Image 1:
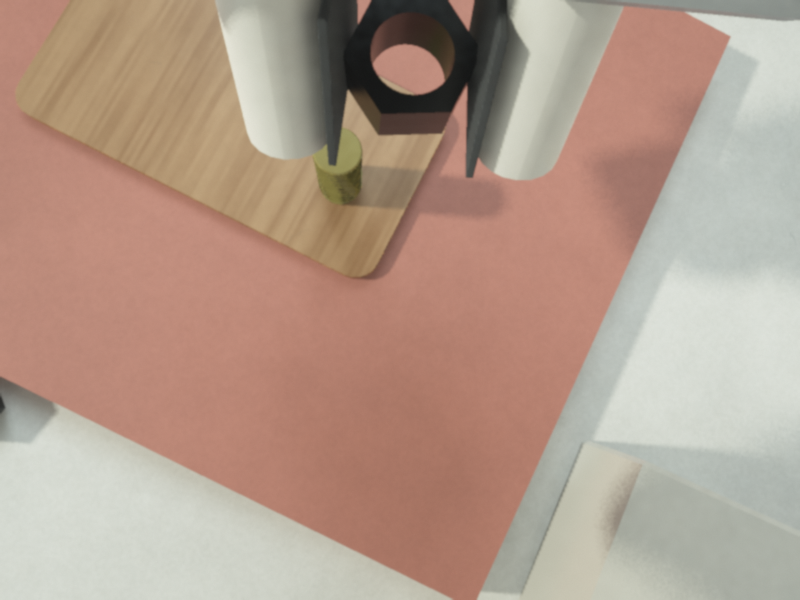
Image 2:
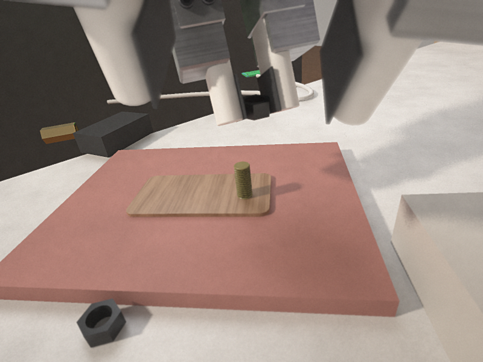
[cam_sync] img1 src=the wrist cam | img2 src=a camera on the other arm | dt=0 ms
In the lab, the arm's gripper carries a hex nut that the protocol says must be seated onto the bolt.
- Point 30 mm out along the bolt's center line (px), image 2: (235, 103)
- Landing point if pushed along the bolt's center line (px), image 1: (394, 151)

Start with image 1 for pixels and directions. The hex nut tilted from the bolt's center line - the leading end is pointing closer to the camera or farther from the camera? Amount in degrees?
Farther, 2 degrees
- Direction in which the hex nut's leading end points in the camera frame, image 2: [0.07, 0.83, 0.55]
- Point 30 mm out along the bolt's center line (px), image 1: (328, 47)
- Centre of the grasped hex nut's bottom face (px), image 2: (255, 114)
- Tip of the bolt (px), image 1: (337, 150)
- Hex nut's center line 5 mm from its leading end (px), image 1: (411, 61)
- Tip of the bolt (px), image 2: (241, 165)
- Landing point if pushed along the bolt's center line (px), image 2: (258, 160)
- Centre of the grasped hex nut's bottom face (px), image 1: (406, 81)
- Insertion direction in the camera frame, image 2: [0.09, 0.85, 0.52]

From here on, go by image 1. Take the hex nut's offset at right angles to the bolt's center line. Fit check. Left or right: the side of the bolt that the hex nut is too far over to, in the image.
Right

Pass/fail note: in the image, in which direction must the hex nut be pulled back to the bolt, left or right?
Left
